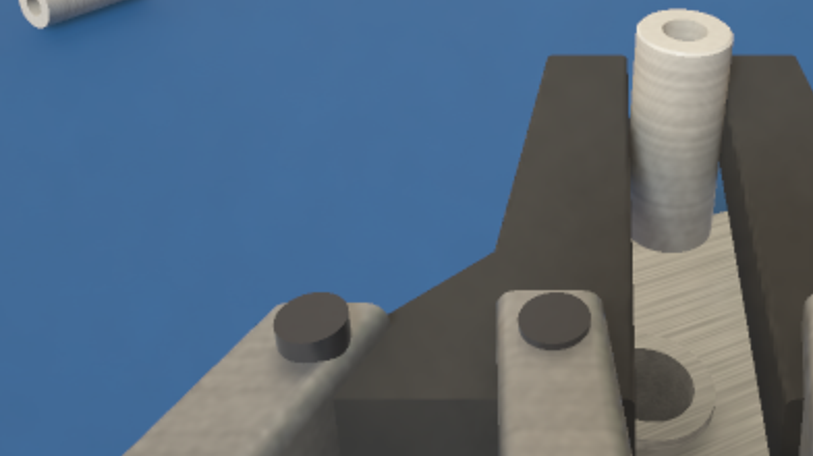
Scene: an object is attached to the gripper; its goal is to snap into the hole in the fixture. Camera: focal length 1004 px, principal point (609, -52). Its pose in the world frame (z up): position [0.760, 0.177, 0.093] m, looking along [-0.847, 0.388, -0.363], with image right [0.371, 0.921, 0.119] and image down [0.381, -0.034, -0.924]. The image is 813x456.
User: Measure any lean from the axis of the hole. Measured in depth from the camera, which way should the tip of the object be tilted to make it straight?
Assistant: Toward the camera

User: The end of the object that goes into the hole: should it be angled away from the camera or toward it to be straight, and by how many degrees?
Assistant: Toward the camera, 2.5°

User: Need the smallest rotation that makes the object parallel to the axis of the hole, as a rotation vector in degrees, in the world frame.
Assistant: [-4, 0, 0]

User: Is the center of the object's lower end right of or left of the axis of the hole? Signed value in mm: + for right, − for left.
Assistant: -0.8

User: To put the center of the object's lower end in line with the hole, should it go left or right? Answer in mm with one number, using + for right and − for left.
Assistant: 0.8

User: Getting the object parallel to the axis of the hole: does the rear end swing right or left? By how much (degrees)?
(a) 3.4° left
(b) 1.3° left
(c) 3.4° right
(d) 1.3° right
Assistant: c

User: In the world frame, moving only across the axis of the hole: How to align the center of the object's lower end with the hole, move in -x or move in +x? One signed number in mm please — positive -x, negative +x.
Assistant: -4.9

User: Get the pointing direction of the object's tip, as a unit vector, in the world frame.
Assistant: [-0.01, 0.07, -1.00]

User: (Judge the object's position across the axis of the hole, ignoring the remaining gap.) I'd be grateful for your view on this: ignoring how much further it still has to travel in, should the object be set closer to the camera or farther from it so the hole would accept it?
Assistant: closer

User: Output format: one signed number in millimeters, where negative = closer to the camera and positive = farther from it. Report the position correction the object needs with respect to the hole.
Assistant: -5.2
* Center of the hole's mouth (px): (647, 383)
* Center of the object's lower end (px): (666, 223)
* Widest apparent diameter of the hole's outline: 95 px
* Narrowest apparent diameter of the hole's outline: 71 px
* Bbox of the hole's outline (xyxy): [600, 348, 694, 422]
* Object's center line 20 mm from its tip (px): (683, 47)
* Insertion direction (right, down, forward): [-0.12, 0.92, 0.36]
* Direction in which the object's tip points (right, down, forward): [-0.05, 0.92, 0.40]

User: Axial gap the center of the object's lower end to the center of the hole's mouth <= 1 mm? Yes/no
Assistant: No
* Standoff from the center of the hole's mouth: 15.7 mm
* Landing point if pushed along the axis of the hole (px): (646, 345)
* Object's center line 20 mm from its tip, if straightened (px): (697, 45)
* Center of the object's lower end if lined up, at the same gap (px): (669, 257)
